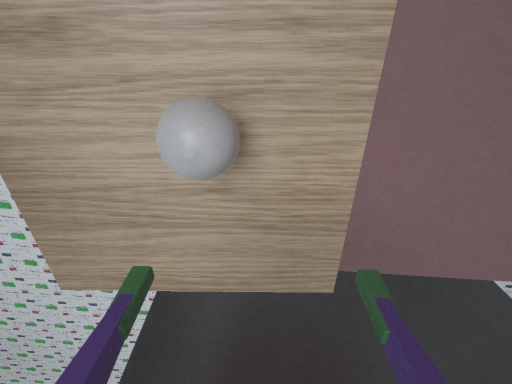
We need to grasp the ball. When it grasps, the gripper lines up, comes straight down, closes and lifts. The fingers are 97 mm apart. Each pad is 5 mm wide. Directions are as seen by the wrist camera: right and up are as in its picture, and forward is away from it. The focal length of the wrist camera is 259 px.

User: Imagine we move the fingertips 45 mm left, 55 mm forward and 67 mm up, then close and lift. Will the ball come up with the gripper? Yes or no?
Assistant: No

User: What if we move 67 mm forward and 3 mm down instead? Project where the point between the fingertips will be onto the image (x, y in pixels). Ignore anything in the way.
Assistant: [255, 249]

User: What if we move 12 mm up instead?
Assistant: [254, 249]

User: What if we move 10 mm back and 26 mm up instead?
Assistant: [254, 222]

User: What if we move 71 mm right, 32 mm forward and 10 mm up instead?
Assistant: [371, 239]
